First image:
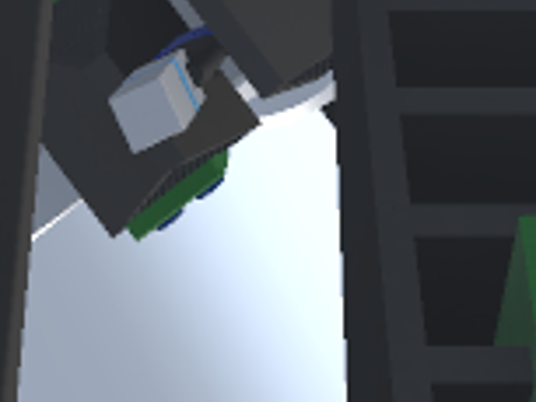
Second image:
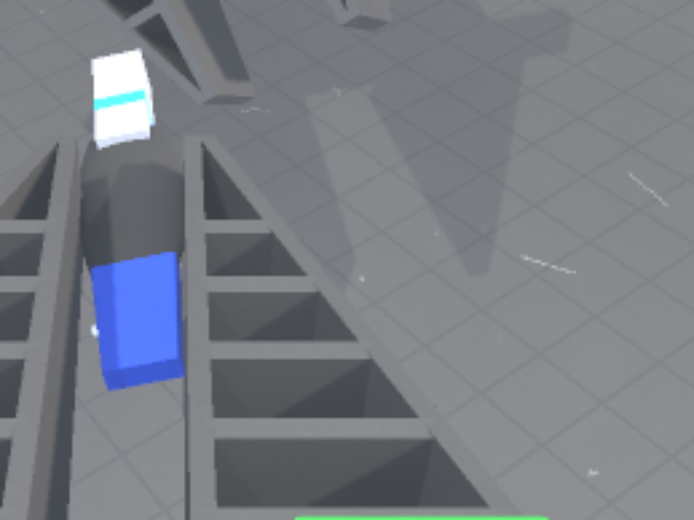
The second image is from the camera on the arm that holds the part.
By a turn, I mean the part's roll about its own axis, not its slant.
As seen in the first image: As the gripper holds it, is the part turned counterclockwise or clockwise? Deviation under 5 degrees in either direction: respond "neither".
Clockwise
